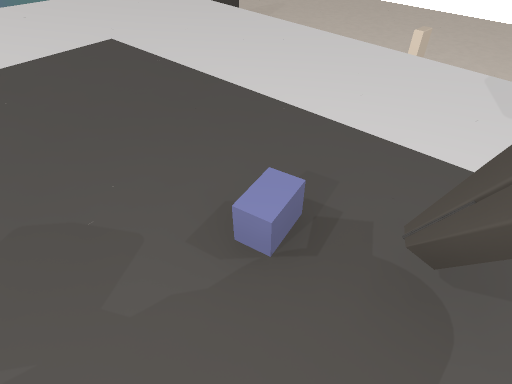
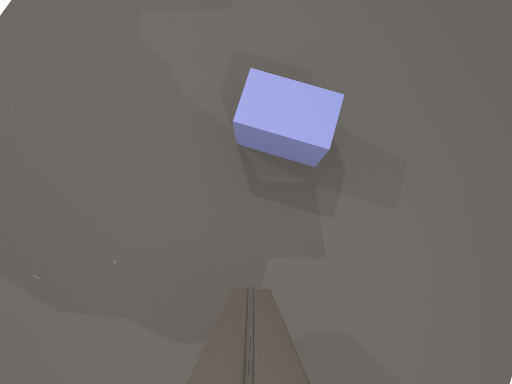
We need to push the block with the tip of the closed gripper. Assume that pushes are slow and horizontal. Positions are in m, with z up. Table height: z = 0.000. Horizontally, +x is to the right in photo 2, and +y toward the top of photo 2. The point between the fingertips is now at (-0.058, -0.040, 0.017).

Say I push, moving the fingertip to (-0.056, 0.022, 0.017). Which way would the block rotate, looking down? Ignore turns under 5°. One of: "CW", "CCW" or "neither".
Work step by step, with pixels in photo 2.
The push goes from (250, 306) to (257, 122).
In photo 2, it goes mostly up.
The center of mass is at (285, 121). Projected to the push's height, it's at (287, 114).
The push's line passes left of the center of mass.
Pushing up, left of the center of mass, turns it clockwise.
Answer: CW

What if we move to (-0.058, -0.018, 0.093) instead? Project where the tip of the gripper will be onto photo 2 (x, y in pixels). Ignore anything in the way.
(246, 212)

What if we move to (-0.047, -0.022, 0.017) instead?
(285, 248)
